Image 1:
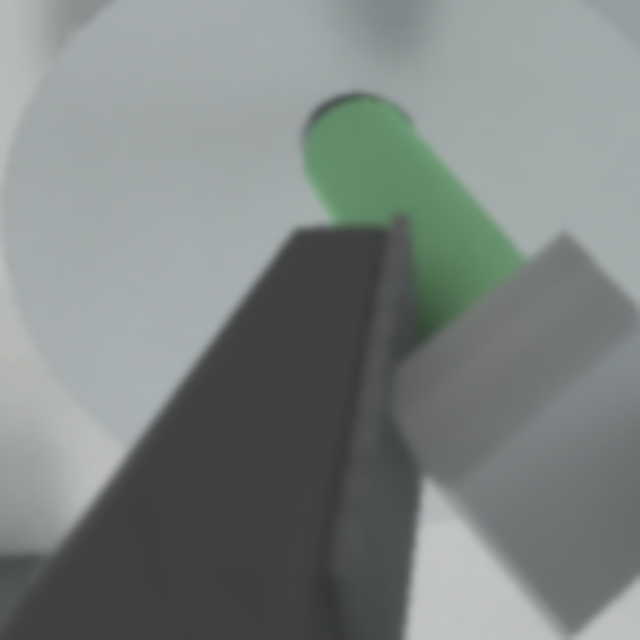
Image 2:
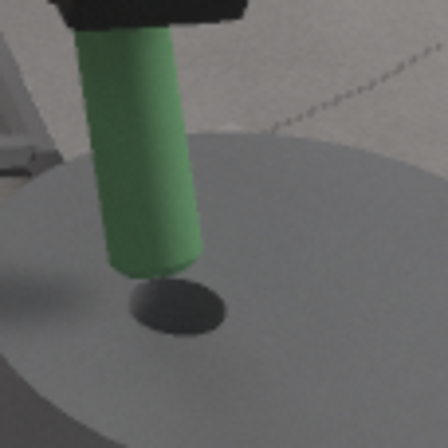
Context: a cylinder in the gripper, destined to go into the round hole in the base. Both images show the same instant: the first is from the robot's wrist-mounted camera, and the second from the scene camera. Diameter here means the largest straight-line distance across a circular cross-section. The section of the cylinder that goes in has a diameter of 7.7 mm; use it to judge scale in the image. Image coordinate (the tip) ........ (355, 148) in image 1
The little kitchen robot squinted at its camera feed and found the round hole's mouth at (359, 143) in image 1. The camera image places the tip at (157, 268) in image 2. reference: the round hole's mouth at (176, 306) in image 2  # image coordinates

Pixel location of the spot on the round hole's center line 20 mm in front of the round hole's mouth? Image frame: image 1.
(318, 329)
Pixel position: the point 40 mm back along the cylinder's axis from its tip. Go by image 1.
(587, 460)
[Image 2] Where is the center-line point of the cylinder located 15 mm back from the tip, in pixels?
(131, 93)
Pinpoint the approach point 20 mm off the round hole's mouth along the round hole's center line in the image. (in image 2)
(209, 104)
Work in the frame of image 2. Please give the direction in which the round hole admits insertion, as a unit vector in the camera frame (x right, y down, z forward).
[-0.03, 0.80, 0.60]
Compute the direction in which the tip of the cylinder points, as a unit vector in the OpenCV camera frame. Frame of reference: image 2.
[0.19, 0.95, 0.26]
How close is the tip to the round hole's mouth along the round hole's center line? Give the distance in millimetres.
3.8 mm
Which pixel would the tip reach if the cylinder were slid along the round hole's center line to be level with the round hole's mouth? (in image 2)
(151, 305)
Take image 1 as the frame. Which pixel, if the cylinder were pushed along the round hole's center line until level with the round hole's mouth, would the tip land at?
(362, 118)
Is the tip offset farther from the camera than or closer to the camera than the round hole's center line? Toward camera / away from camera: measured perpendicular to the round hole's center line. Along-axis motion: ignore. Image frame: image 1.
Closer
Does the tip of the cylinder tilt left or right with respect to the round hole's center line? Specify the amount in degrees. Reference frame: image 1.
Left, 20°
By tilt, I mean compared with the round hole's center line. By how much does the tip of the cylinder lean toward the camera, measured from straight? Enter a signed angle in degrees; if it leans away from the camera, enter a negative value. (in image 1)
-16°
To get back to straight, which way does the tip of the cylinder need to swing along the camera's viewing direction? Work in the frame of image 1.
Toward the camera
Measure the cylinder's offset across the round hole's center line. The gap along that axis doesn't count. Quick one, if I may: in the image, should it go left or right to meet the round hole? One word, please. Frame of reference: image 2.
right
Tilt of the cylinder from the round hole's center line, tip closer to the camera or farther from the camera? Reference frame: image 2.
Closer
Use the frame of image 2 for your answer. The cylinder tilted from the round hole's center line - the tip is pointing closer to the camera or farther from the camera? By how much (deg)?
Closer, 18°
